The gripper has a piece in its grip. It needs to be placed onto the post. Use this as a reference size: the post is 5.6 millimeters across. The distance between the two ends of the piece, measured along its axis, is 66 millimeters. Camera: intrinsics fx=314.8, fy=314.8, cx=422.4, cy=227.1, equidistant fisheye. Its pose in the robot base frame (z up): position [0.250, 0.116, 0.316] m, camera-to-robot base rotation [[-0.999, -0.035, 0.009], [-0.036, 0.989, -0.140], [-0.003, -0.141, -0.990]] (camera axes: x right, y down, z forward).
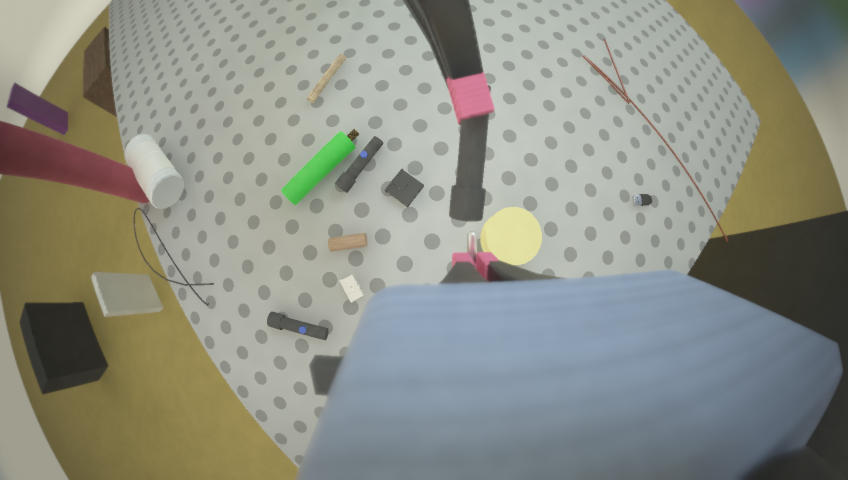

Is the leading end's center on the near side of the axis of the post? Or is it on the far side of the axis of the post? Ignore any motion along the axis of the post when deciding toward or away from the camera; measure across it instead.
near side
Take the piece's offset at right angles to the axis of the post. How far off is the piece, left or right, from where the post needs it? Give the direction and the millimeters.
3.5 mm left
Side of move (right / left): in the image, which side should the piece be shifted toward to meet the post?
Right
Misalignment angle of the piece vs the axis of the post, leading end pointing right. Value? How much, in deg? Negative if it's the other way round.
-6
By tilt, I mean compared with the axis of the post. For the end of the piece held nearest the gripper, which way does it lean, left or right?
right
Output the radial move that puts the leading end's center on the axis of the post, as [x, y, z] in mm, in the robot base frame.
[-5.0, -4.4, -10.8]
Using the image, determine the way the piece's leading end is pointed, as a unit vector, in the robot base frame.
[0.04, 0.92, -0.40]
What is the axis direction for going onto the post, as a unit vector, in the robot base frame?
[-0.06, 0.93, -0.35]
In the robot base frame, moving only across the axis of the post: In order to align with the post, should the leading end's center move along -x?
yes
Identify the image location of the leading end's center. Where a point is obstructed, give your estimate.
(465, 217)
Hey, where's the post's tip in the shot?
(472, 231)
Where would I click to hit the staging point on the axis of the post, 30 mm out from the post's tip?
(472, 176)
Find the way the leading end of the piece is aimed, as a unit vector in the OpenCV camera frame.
[-0.07, 0.96, 0.26]
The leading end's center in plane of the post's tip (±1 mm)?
no
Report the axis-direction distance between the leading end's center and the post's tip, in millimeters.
10.2 mm
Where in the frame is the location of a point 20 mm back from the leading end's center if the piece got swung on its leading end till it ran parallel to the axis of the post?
(465, 177)
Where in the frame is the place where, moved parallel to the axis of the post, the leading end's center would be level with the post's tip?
(465, 237)
